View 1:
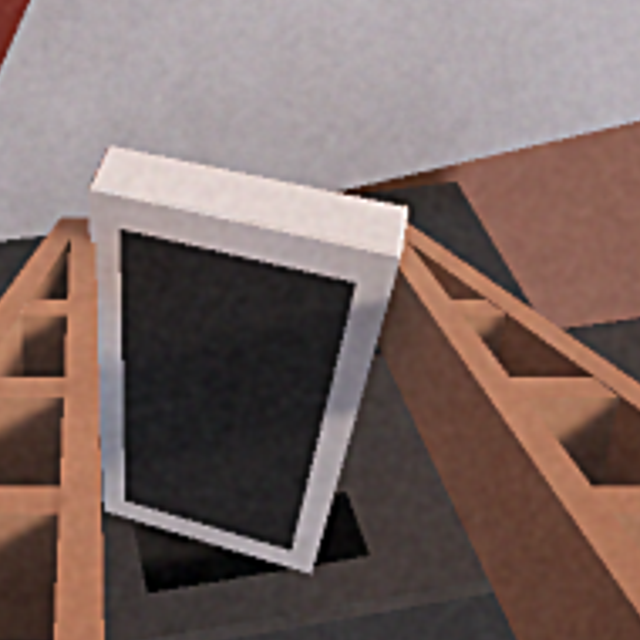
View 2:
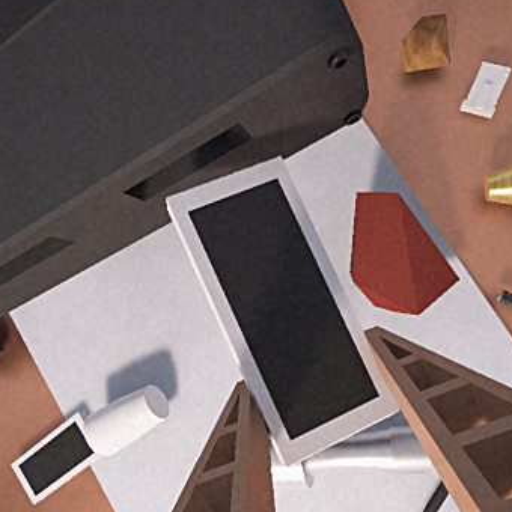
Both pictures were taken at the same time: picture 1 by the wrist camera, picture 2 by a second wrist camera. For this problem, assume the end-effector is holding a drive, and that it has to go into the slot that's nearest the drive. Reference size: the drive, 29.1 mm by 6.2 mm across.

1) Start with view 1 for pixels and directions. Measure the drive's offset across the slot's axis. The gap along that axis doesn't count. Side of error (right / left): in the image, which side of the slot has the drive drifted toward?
Left
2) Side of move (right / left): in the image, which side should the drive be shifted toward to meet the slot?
Right
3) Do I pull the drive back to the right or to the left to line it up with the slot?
right
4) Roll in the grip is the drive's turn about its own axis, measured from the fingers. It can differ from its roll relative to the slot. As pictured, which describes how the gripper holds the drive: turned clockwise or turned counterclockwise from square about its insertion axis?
It's held turned clockwise from square.
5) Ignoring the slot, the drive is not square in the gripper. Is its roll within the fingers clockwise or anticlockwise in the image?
Clockwise
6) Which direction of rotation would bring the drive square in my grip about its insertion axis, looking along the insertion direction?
Counterclockwise
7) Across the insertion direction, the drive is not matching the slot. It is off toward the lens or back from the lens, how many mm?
Toward the lens, 3 mm.
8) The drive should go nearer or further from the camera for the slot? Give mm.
Further, 3 mm.
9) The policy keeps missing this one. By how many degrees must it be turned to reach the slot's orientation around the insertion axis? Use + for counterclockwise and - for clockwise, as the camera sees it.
28.2°
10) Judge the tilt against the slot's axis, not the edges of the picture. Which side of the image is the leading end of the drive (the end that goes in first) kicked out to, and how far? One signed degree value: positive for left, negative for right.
-2.1°
